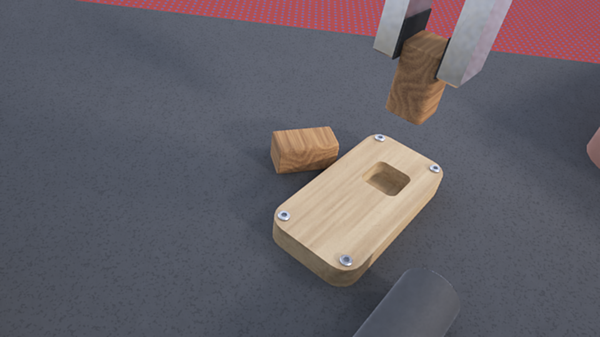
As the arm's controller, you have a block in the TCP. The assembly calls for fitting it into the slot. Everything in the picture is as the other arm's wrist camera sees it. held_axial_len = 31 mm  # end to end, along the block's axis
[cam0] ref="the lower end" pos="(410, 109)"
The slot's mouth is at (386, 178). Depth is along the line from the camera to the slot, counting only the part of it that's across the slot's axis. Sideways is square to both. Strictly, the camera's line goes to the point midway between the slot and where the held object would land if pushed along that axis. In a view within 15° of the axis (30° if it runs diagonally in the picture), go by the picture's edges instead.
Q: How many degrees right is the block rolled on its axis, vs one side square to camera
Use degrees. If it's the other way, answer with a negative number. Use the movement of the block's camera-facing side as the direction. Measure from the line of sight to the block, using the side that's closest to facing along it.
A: -19

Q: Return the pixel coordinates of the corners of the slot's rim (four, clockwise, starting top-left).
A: (358, 177), (380, 159), (413, 178), (393, 198)

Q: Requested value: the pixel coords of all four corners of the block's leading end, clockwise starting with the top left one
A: (384, 108), (403, 94), (435, 110), (417, 126)

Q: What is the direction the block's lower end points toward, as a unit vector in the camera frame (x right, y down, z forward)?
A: [-0.11, 0.73, 0.67]

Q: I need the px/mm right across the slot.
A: 2.1

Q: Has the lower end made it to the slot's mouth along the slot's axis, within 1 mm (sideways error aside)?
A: No

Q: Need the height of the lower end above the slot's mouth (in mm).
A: 41 mm

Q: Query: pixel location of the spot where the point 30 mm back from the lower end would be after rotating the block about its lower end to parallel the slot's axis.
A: (432, 44)

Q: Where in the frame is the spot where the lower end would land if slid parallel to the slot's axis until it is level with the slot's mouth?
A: (386, 179)
